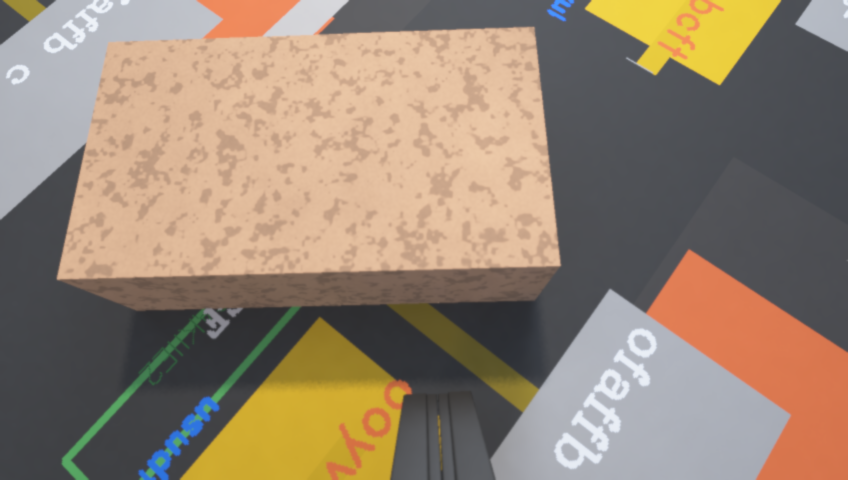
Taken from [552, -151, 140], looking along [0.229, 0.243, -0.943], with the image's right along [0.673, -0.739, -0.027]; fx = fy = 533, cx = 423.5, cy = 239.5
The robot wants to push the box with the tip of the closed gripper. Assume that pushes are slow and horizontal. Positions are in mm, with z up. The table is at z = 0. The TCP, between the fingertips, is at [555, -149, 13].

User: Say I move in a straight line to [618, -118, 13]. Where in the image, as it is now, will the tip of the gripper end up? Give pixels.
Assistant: [510, 144]

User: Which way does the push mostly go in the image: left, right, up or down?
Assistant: up

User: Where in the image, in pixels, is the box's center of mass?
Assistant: [327, 174]

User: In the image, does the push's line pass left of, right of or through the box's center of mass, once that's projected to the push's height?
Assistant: Right of it

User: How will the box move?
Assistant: It slides, and turns counterclockwise by about 35° (seen from above).

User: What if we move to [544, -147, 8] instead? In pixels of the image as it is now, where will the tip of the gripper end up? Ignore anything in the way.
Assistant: [401, 441]

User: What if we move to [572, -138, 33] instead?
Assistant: [457, 303]

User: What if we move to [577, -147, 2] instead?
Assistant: [493, 340]
